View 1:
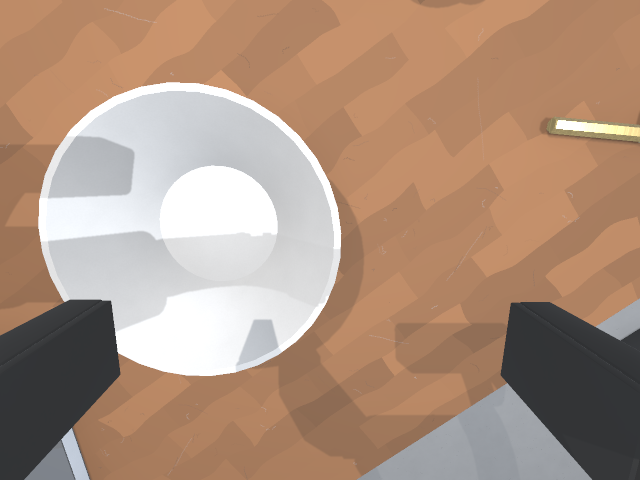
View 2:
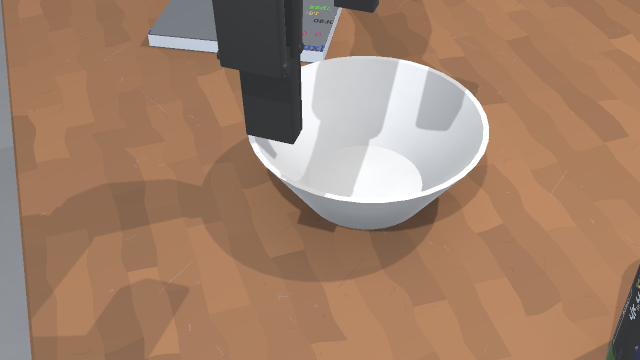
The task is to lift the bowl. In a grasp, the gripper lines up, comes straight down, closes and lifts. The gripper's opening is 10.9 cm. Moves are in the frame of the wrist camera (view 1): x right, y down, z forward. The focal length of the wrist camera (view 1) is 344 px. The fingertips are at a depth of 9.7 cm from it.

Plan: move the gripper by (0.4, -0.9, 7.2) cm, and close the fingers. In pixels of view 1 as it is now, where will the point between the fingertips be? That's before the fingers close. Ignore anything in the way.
(324, 277)

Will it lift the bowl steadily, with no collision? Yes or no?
No

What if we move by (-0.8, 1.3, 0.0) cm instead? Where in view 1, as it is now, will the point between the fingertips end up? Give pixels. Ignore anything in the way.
(283, 384)

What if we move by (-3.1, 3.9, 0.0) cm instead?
(202, 478)
